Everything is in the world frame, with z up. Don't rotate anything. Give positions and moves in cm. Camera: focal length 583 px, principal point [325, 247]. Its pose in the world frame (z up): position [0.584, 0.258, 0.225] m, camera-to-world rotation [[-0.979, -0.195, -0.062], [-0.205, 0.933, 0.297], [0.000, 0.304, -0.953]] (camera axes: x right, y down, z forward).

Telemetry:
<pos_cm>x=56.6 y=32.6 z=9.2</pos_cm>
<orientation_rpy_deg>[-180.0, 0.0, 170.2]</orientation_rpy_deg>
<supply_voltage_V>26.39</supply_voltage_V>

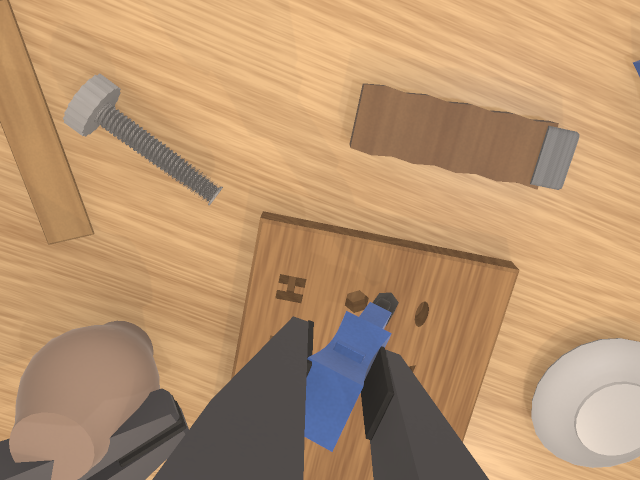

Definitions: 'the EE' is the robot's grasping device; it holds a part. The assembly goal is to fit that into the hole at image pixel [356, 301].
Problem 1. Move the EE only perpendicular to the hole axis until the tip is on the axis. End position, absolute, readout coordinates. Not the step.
x=57.5 y=33.1 z=9.2
